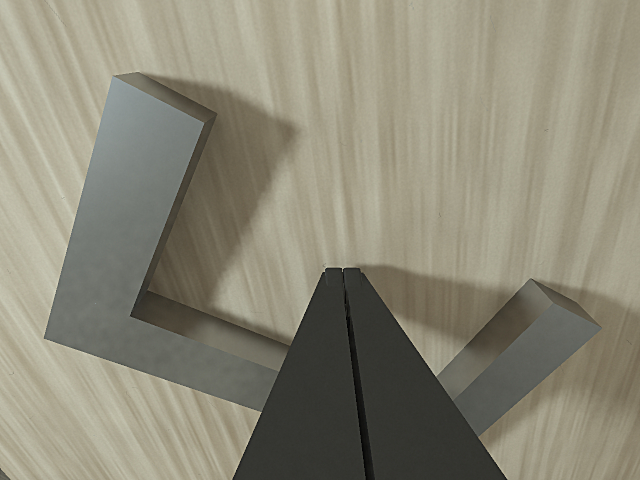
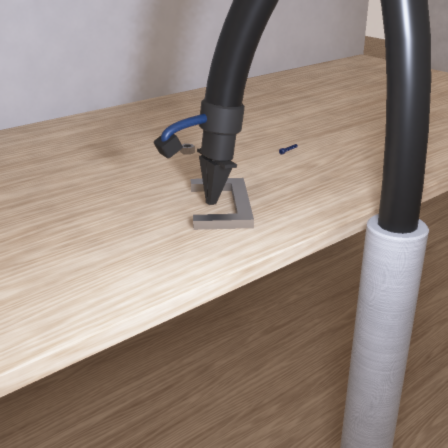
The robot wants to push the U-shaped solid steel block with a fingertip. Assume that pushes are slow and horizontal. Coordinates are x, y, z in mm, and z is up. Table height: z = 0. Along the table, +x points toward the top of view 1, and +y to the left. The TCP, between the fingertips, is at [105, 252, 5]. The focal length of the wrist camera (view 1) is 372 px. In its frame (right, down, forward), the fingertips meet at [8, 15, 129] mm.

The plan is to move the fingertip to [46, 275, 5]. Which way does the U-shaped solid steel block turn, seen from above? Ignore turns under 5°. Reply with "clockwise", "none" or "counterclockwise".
none

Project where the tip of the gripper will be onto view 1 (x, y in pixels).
[283, 401]

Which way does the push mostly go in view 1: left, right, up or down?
down
